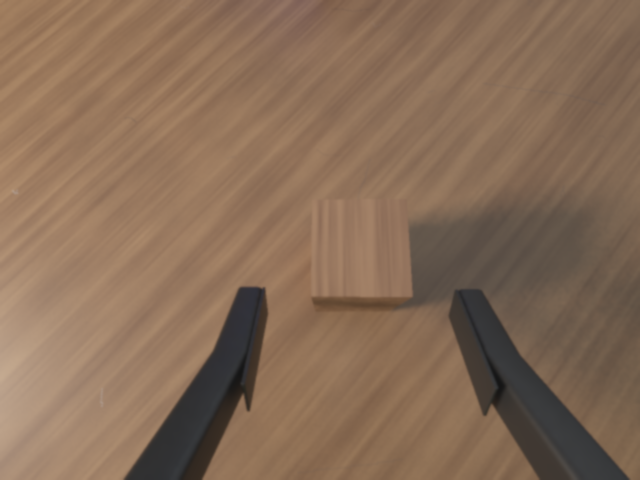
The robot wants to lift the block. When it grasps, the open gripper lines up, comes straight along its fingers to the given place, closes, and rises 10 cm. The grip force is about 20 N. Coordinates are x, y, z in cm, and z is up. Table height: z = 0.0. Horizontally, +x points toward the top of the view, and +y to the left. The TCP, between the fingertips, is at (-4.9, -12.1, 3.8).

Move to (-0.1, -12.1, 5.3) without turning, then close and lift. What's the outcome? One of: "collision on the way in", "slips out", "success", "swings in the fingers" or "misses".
misses

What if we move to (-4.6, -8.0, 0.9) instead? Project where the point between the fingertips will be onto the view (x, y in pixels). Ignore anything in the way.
(252, 303)

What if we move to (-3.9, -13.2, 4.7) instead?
(397, 267)

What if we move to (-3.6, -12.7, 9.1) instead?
(409, 206)
